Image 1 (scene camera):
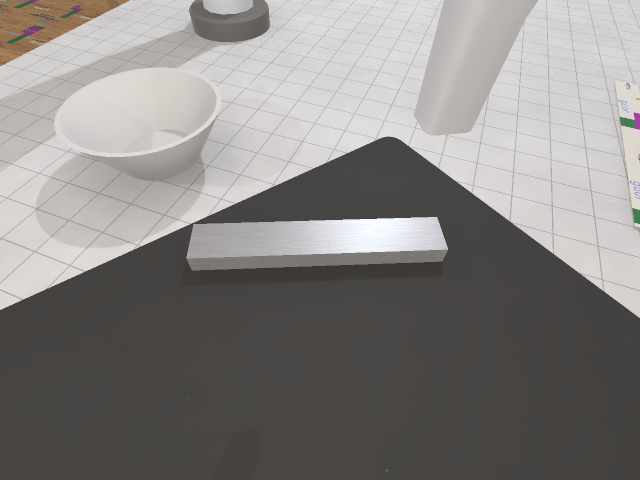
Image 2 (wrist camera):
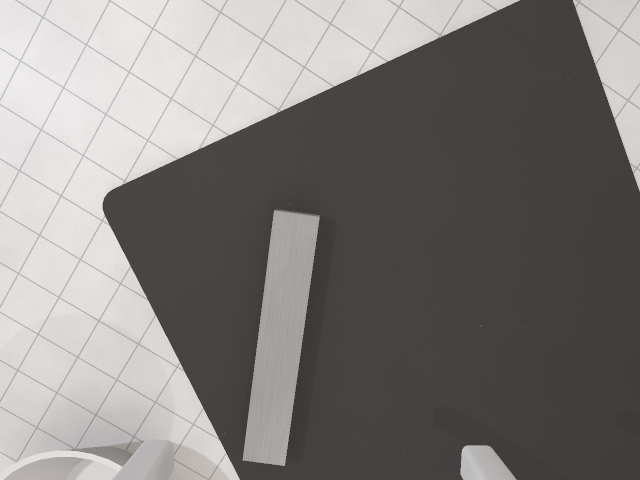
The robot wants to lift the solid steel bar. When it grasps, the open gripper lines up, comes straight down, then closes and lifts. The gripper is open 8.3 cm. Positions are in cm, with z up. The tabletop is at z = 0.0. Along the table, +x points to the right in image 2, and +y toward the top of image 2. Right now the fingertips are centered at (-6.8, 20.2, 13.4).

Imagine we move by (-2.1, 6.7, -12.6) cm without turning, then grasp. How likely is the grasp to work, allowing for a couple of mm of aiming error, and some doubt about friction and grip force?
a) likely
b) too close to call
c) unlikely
c
